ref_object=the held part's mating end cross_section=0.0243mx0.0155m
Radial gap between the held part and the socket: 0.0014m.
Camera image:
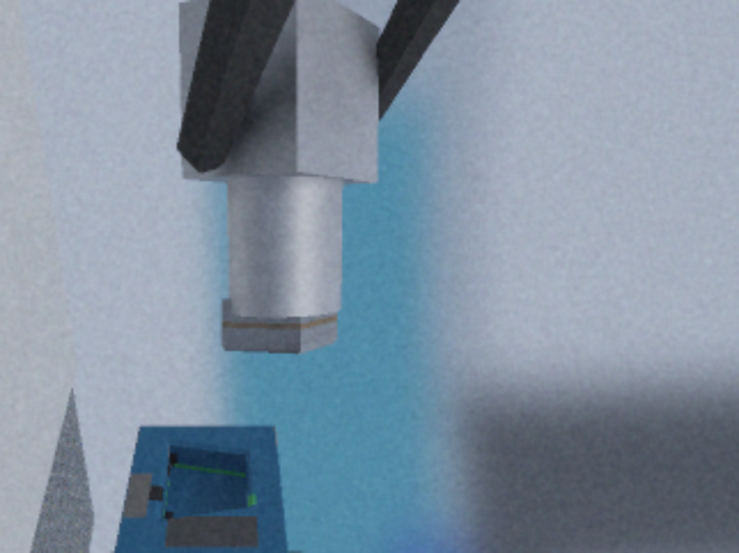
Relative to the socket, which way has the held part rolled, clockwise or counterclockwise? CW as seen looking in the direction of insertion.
clockwise

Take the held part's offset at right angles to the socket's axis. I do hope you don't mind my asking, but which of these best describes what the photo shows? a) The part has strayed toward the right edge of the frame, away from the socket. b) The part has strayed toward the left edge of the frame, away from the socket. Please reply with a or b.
a

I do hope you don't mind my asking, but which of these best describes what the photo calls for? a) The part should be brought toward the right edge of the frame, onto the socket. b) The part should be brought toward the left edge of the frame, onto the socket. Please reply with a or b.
b

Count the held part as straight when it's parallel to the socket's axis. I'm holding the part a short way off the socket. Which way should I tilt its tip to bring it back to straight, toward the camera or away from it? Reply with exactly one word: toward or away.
away

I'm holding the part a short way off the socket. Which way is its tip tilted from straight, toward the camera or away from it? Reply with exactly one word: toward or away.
toward

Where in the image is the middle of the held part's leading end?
(285,345)

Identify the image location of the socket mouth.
(205,476)

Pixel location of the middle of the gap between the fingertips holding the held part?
(286,139)

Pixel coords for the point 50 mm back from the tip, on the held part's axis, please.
(285,93)

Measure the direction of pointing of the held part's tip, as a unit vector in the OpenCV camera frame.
[0.01, 0.99, 0.15]

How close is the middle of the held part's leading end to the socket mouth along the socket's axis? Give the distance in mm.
31.8 mm

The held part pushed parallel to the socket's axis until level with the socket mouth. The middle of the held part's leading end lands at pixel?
(281,471)
